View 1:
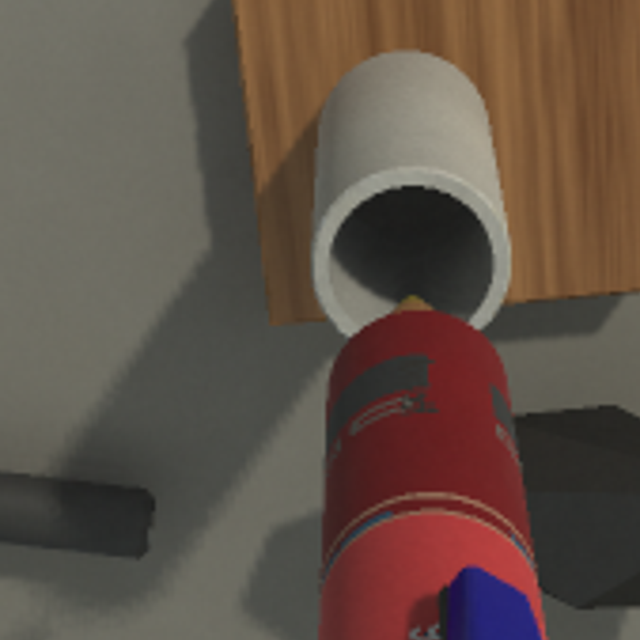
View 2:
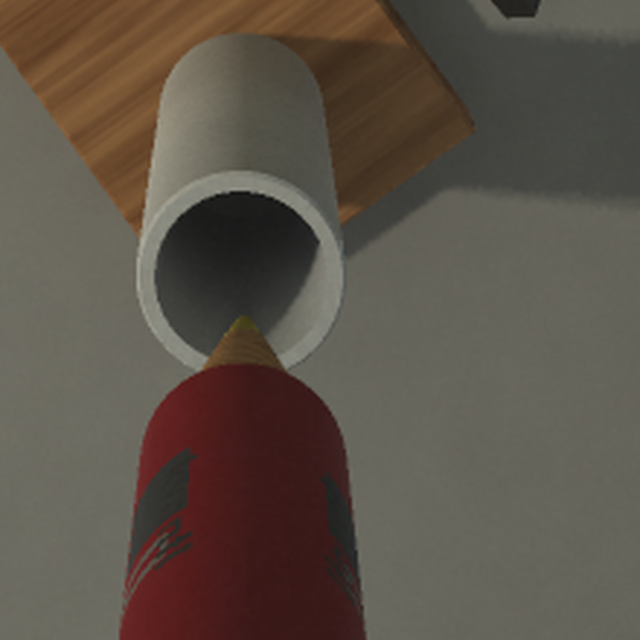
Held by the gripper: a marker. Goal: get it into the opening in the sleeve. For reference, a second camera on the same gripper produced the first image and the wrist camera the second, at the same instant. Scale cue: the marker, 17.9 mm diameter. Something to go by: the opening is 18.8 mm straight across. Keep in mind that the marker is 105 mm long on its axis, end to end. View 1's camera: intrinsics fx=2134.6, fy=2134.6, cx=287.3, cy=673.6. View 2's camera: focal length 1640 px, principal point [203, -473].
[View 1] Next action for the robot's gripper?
It's lined up and straight, so guide it straight in.
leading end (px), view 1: [412, 303]
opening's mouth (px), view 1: [411, 266]
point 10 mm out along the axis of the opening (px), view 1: [412, 298]
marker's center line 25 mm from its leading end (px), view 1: [417, 394]
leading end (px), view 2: [244, 324]
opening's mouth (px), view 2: [241, 277]
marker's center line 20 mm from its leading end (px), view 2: [243, 432]
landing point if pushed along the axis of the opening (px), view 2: [244, 276]
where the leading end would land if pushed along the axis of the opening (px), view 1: [410, 269]
